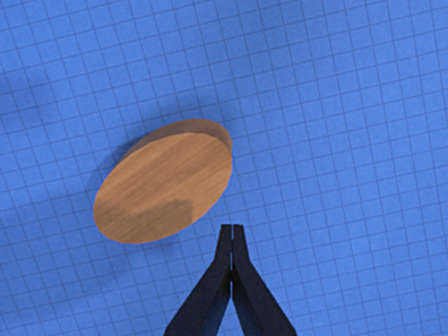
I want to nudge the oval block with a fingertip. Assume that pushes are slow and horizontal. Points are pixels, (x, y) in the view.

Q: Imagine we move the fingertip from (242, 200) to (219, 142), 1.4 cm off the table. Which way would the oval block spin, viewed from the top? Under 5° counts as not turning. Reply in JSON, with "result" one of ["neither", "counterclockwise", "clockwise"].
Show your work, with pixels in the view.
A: In the view, it goes mostly up.
The center of mass is at (166, 179).
The push's line passes right of the center of mass.
Pushing up, right of the center of mass, turns it counterclockwise.
Answer: {"result": "counterclockwise"}
